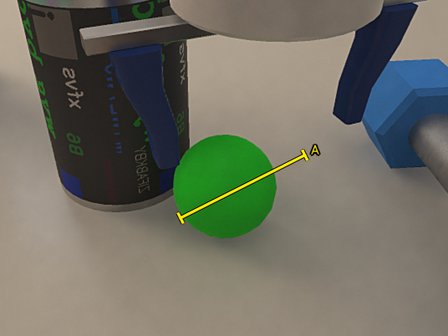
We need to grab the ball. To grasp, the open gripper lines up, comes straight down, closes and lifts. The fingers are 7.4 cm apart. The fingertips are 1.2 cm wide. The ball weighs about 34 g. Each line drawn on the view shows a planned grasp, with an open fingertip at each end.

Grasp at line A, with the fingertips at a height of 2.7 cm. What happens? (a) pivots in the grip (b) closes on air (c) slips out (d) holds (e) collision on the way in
d
